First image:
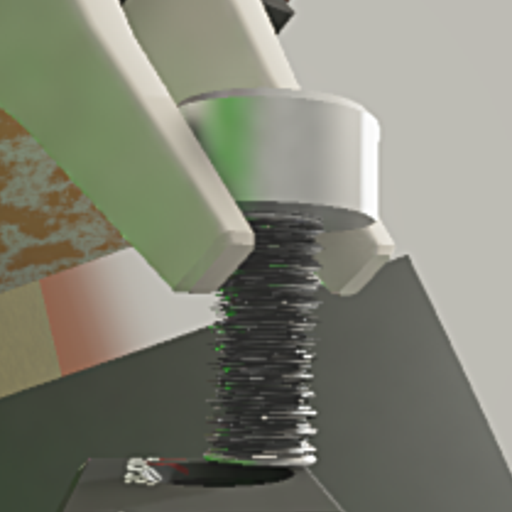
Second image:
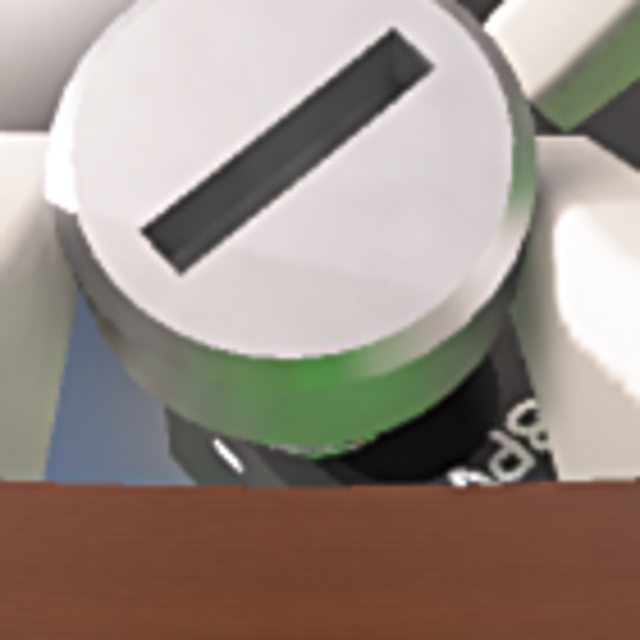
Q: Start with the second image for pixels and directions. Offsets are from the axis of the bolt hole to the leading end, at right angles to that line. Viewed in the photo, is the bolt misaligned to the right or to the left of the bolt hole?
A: Left
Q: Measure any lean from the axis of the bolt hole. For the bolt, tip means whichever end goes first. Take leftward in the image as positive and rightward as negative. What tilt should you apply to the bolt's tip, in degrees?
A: 4°
